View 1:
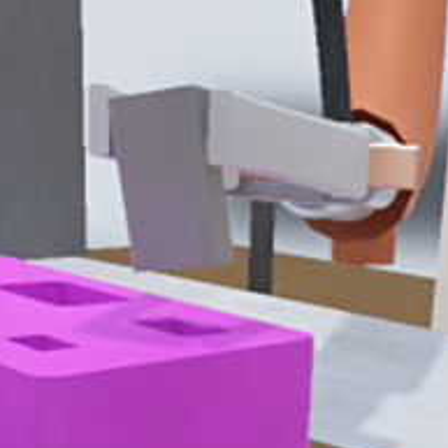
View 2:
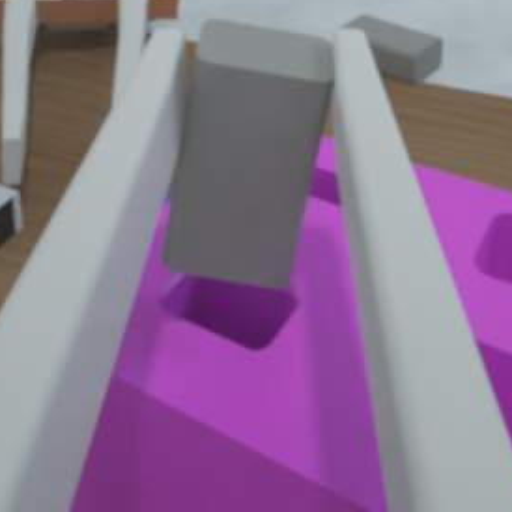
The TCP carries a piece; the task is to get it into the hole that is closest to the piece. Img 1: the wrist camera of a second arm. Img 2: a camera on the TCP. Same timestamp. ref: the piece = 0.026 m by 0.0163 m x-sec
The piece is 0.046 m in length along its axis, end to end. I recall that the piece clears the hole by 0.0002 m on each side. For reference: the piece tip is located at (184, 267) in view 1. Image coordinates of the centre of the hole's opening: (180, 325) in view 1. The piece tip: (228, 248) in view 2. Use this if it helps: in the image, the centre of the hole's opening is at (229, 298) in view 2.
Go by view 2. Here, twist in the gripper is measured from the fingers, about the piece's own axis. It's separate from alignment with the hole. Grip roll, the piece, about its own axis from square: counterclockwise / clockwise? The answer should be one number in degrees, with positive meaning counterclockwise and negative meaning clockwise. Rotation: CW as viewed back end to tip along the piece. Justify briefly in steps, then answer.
Across its tip, its midline runs from (164, 238) to (291, 259)
Square in the fingers, that would run from (164, 238) to (291, 259)
So it's rolled about 0°
Answer: 0
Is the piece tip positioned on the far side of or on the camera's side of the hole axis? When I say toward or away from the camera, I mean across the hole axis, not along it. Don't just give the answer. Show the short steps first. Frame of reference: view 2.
View 2: tip at (228, 248), hole at (229, 298)
View 1: tip at (184, 267), hole at (180, 325)
Let g be the gap along the axis, d the offset away from view 2's camera, and s the offset to the right in view 2
s ≈ 0.2 mm
In view 2 it looks 8.8 mm out along the axis: 0.75 g + 0.66 d = 8.8
In view 1 it looks 16.3 mm out along the axis: 0.98 g - 0.19 d + 0.05 s = 16.3
Solving: g = 15.7 mm, d = -4.6 mm
Answer: camera's side
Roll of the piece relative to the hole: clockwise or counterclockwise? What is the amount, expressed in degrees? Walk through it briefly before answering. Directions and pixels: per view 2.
Across its tip, its midline runs from (164, 238) to (291, 259)
Matched to the hole, that would run from (177, 217) to (282, 281)
So it's rolled about 28° counterclockwise
Answer: counterclockwise, 28°
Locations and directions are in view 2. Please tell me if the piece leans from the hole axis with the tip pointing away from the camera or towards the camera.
away
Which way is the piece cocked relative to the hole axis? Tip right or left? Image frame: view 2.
left
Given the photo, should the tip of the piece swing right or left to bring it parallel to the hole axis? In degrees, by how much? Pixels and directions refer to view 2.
right, 11°
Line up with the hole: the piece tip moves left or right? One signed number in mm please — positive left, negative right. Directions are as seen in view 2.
0.2
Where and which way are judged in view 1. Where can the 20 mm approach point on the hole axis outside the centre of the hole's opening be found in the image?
(180, 253)
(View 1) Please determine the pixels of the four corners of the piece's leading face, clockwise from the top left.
(130, 274), (154, 270), (237, 261), (217, 264)
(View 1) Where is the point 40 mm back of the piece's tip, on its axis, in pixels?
(162, 118)
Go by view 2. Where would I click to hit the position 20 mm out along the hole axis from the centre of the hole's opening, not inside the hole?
(226, 215)
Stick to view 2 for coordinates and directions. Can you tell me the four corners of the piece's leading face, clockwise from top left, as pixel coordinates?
(171, 209), (291, 230), (290, 291), (157, 269)
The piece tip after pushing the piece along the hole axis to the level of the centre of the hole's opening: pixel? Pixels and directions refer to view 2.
(230, 315)
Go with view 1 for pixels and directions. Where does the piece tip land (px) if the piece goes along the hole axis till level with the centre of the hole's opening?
(184, 322)
